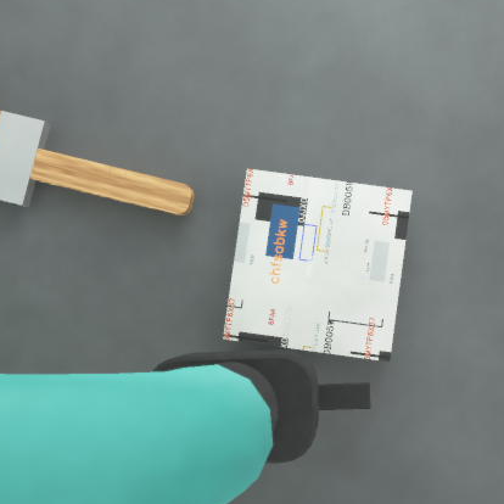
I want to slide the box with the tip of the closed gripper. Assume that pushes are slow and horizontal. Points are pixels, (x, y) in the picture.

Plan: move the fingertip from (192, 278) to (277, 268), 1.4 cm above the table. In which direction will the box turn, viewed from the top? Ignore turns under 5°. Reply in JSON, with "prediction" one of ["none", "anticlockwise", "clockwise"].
{"prediction": "none"}
